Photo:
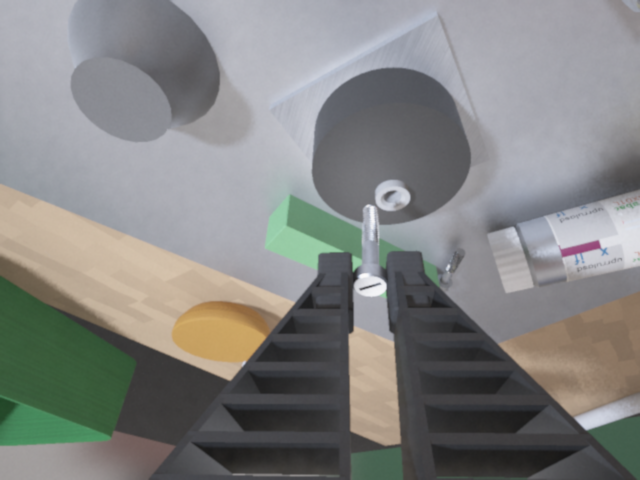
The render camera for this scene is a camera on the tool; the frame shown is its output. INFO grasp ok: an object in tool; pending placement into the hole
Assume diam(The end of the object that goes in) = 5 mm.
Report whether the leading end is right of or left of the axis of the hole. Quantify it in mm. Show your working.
Leading end at (370, 210), hole at (392, 199)
Gap along the axis ≈ 13.0 mm
Pushed straight in, it lands at (368, 182)
Its miss has a component of 22.3 px left
Scale that way ≈ 2.89 px/mm
Offset = 22.3 / 2.89 = 7.7 mm
Final answer: left, 7.7 mm
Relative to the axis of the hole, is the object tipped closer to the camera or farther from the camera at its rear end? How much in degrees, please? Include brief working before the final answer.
If it were straight, the object would be seen about 47° from end-on
It's seen about 41° from end-on
Its rear end leans 47 - 41 = 6° closer to the camera, so its leading end points farther from the camera
Final answer: closer, 6 deg
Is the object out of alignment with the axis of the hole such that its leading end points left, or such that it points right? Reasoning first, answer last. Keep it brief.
Leading end at (370, 210)
30 mm back along its center line: (370, 283)
If it were straight, that would be at (376, 290)
The difference has a component of 5.0 px left
At about 3.72 px/mm, that's 5.0 / 3.72 = 1.3 mm
Its rear end leans asin(1.3 / 30) = 2° that way, so its leading end points right
Final answer: right
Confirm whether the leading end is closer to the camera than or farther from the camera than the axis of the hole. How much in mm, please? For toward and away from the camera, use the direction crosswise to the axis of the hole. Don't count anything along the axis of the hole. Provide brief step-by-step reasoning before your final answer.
Leading end at (370, 210), hole at (392, 199)
Gap along the axis ≈ 13.0 mm
Pushed straight in, it lands at (368, 182)
Its miss has a component of 18.8 px closer to the camera
Scale that way ≈ 2.07 px/mm
Offset = 18.8 / 2.07 = 9.1 mm
Final answer: closer, 9.1 mm
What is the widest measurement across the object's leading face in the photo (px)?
15 px
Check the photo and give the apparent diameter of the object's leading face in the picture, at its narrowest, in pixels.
11 px
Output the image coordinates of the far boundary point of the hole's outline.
(393, 205)
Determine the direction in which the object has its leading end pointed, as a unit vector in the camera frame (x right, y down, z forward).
[0.08, -0.70, 0.71]
